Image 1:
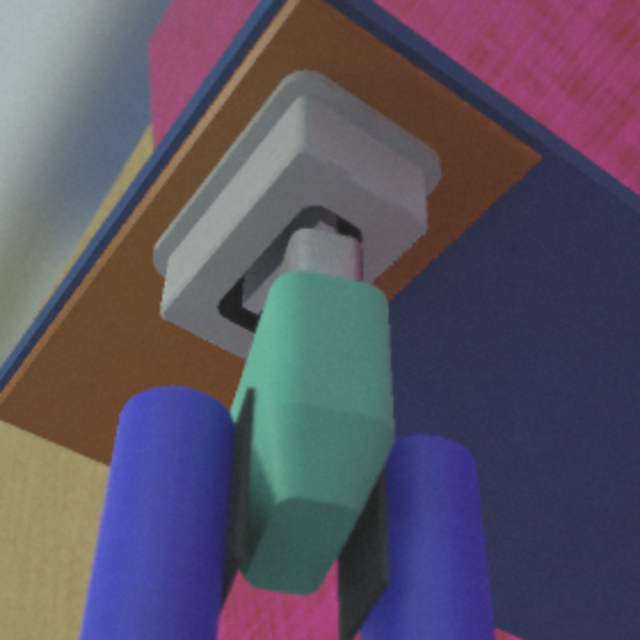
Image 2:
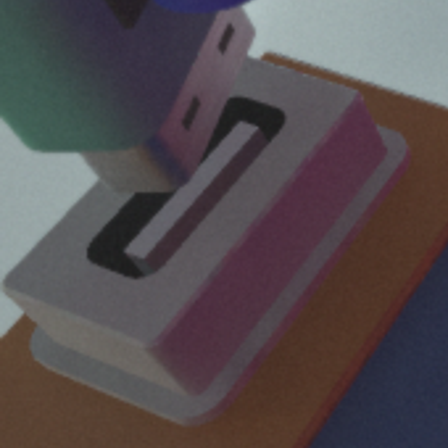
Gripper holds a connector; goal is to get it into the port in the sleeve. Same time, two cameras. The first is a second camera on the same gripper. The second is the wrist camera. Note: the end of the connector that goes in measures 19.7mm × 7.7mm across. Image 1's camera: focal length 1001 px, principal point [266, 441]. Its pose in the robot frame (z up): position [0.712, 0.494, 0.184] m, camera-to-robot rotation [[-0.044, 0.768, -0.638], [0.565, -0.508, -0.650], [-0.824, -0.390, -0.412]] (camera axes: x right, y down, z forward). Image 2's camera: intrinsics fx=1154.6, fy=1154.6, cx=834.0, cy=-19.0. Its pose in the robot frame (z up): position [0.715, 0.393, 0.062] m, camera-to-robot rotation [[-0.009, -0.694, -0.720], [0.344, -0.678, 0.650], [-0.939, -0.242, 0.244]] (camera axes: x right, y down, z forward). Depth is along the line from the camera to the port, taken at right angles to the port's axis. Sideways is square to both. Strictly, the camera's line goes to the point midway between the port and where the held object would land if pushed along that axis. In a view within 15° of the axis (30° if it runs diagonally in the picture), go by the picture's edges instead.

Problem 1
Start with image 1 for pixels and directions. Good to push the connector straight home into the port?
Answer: Not yet. Turn the connector 21 degrees clockwise, as seen from its tail end. Shift the connector 2.2 mm left and 2.9 mm farther from the camera. Then guide it straight in.
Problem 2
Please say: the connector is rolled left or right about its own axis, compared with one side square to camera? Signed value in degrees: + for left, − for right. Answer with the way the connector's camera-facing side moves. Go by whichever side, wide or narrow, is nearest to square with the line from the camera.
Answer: -14
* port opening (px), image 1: [287, 274]
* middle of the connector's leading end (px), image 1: [305, 301]
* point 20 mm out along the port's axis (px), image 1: [281, 403]
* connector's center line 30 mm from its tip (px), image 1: [299, 530]
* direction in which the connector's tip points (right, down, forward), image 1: [0.04, -0.77, 0.64]
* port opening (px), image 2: [190, 181]
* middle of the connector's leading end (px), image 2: [185, 104]
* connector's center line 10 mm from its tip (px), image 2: [138, 32]
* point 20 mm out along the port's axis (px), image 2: [92, 44]
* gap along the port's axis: 7.7 mm
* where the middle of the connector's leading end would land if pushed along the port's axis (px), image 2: [218, 152]
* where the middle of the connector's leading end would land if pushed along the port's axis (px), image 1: [307, 255]
